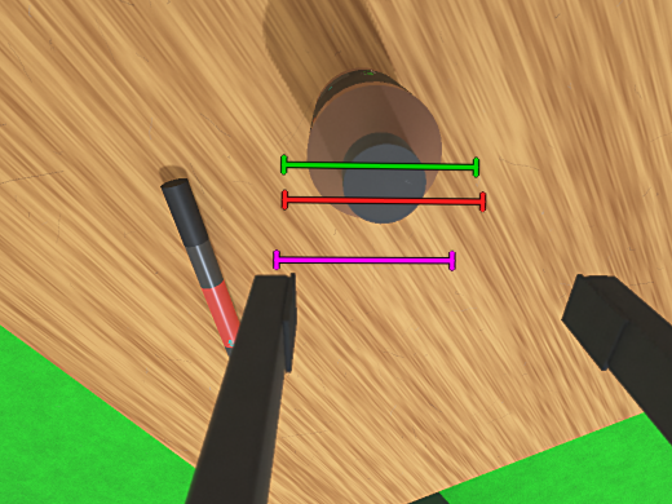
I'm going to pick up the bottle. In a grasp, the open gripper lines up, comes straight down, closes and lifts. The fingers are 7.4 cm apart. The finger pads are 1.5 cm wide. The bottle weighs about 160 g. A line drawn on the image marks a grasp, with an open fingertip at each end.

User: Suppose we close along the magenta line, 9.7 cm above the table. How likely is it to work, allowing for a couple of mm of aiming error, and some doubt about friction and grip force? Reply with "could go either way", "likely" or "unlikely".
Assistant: unlikely
